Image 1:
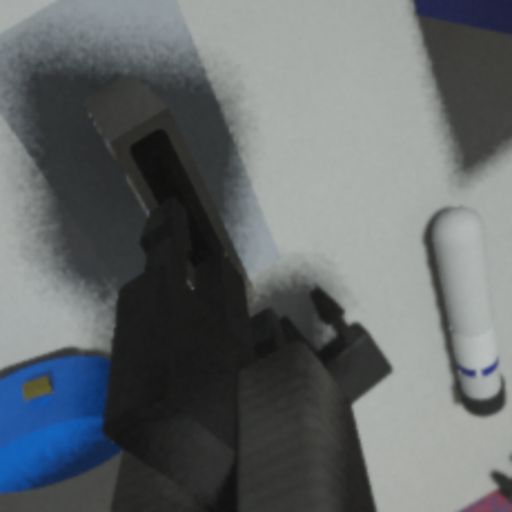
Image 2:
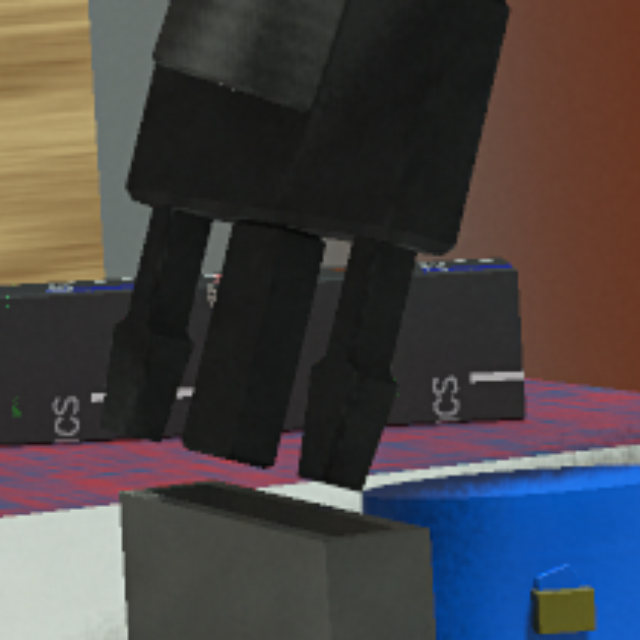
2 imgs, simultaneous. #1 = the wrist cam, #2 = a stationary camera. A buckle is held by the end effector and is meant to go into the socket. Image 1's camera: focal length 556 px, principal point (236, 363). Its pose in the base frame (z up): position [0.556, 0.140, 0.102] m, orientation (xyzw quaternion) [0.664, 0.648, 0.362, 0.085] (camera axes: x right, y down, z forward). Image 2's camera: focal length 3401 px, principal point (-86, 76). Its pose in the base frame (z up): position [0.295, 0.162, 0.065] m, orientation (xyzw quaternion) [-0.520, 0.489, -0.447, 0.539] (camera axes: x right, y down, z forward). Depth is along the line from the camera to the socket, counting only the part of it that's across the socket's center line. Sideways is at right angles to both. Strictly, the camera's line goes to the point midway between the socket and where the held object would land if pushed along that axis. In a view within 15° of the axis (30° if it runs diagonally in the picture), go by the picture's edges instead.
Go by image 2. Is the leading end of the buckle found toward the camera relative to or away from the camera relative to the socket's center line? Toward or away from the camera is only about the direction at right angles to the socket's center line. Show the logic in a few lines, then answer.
Image 2: leading end at (226, 459), socket at (265, 508)
Image 1: leading end at (219, 270), socket at (195, 232)
Let g be the gap along the axis, d the offset away from image 2's camera, and s the offset to the right in image 2
s ≈ -3.2 mm
In image 2 it looks 4.6 mm out along the axis: 0.99 g + 0.15 d = 4.6
In image 1 it looks 7.5 mm out along the axis: 0.51 g + 0.7 d - 0.51 s = 7.5
Solving: g = 3.8 mm, d = 5.6 mm
Answer: away
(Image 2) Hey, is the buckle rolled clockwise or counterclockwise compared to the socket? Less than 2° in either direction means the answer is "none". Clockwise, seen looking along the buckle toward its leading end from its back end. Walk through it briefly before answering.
Across its leading end, its midline runs from (204, 454) to (247, 464)
Matched to the socket, that would run from (200, 453) to (251, 465)
So it's rolled about 13° counterclockwise
Answer: counterclockwise
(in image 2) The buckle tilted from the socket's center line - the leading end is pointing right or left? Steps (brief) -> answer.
Leading end at (226, 459)
30 mm back along its center line: (302, 135)
If it were straight, that would be at (206, 125)
The difference has a component of 96.2 px right
At about 11.18 px/mm, that's 96.2 / 11.18 = 8.6 mm
Its back end leans asin(8.6 / 30) = 17° that way, so its leading end points left
Answer: left
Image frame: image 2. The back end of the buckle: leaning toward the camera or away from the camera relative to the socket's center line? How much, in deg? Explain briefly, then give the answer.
If it were straight, the buckle would be seen about 82° from end-on
It's seen about 90° from end-on
Its back end leans 90 - 82 = 8° away from the camera, so its leading end points toward the camera
Answer: 8° away
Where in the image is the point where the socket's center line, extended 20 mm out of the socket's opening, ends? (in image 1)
(239, 290)
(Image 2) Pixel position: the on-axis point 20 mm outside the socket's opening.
(252, 282)
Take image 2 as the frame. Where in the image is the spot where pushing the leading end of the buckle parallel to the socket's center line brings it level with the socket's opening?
(228, 501)
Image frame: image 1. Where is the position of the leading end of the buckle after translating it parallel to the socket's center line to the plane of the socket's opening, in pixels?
(211, 260)
